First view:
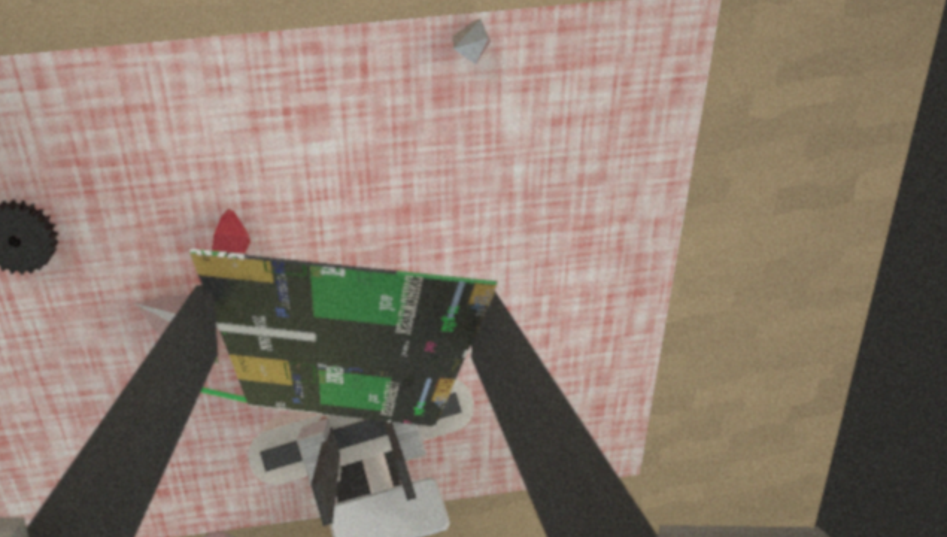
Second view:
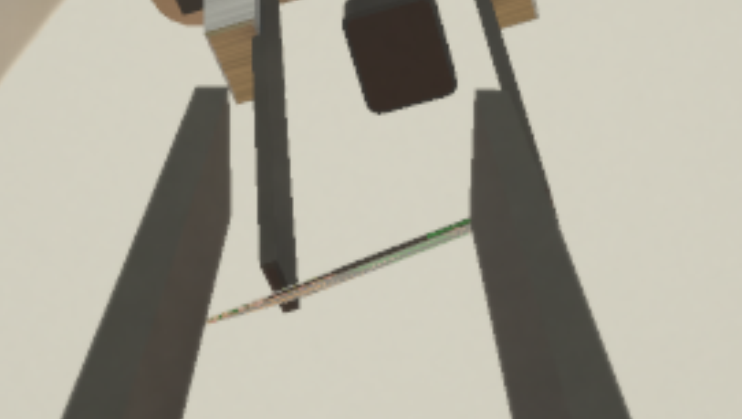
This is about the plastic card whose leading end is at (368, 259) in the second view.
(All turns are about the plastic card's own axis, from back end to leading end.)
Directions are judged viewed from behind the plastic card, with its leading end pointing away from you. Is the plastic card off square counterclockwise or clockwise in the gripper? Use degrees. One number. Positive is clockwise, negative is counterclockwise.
6
